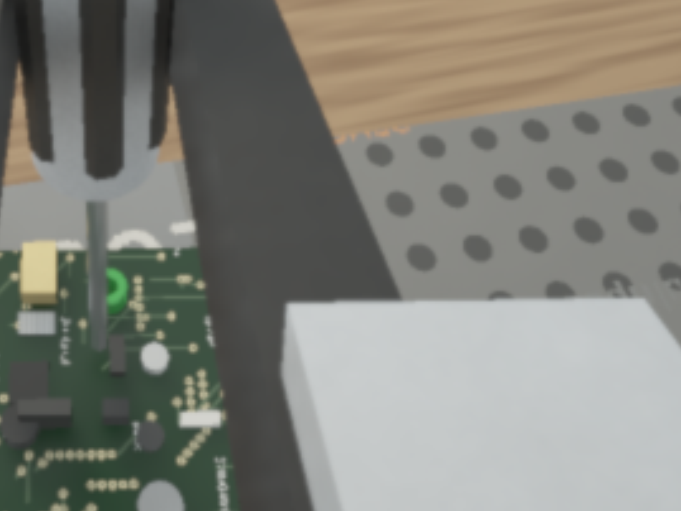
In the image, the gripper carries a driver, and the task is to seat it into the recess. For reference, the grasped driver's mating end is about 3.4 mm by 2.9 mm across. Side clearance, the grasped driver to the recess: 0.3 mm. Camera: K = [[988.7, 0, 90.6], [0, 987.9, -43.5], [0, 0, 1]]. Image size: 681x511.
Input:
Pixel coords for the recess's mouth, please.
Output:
x=108, y=285
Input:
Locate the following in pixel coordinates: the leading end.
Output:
x=99, y=343
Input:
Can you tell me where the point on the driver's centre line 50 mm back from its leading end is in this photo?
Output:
x=96, y=209
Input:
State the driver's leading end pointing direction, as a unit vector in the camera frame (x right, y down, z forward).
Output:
[0.01, 0.70, 0.72]
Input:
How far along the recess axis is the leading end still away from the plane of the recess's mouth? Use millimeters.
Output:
0 mm
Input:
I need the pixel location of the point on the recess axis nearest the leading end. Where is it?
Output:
x=108, y=285
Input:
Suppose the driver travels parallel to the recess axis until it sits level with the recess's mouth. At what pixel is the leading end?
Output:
x=99, y=344
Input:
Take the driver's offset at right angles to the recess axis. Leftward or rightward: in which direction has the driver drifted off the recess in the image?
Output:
Leftward
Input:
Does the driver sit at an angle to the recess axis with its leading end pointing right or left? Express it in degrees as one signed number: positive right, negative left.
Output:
0
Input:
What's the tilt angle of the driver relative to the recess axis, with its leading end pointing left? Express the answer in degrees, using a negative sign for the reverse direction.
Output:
0
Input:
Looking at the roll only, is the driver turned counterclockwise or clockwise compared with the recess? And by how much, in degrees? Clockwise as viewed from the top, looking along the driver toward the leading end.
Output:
Unclear from this view: probably between 13° clockwise and 23° counterclockwise. I'd look again from closer, or from another side.
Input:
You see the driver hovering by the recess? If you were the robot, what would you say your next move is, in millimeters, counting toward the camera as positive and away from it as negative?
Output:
-11 mm
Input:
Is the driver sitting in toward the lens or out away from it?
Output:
in
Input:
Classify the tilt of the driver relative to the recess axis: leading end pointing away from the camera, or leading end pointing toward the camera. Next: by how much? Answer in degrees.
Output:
toward, 3°
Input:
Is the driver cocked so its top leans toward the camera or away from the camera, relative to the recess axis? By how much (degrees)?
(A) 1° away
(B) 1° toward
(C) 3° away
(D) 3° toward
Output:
C
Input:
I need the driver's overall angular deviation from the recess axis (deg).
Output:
3°
